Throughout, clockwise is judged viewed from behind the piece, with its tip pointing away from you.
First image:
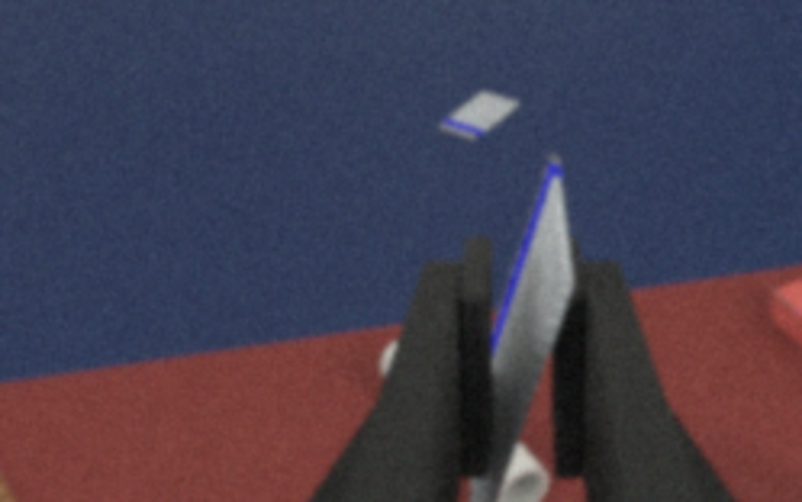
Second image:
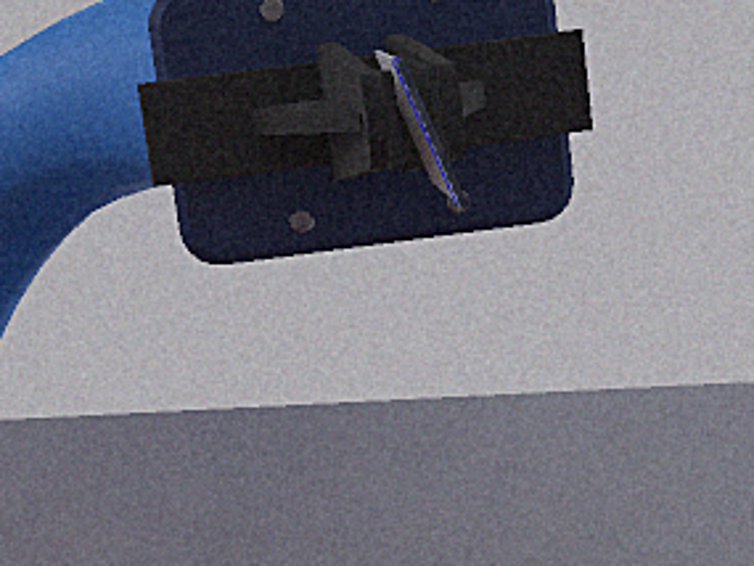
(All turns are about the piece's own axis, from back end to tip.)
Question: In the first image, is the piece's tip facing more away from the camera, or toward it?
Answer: away
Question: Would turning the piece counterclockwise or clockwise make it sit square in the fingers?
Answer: counterclockwise
